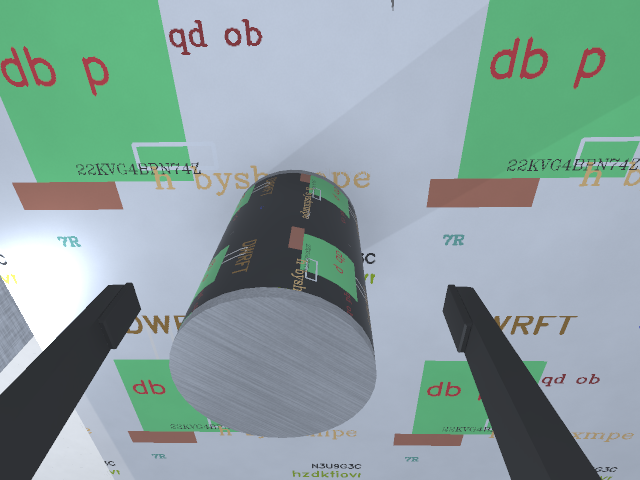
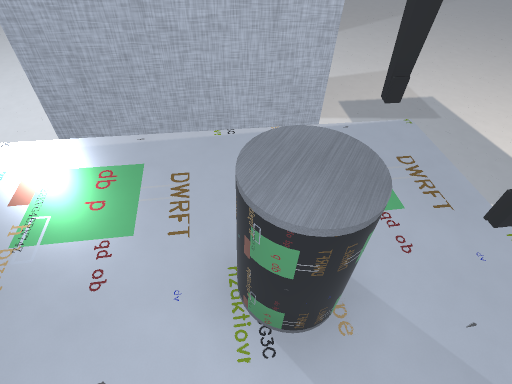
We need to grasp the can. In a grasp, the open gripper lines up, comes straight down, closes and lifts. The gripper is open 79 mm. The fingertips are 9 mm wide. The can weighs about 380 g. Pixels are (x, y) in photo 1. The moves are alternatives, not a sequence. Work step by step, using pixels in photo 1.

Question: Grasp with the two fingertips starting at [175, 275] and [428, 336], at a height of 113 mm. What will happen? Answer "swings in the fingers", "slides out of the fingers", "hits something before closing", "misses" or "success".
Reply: Way in: clear.
Between the pads: nothing. They close 3 mm short of it.
Answer: misses

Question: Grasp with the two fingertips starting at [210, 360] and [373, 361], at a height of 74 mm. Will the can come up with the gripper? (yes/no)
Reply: Way in: clear.
The fingers overlap it by 36 mm from their tips.
They meet a corner or a slope.
That's too steep for friction to hold.
Answer: no

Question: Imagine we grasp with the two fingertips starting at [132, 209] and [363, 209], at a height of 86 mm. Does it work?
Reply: Way in: clear.
Between the pads: nothing. They close 13 mm to the side of it.
Answer: No

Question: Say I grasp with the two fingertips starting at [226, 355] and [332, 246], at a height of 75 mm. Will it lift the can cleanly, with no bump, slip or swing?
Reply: Way in: clear.
The fingers overlap it by 35 mm from their tips.
Width at the pads: 73 mm
Once gripped, the pads press on it head-on.
Weight: about 380 g
Center of mass: [287, 283], 5 mm horizontally from the middle of where it's gripped
The pads can hold that.
Answer: Yes.
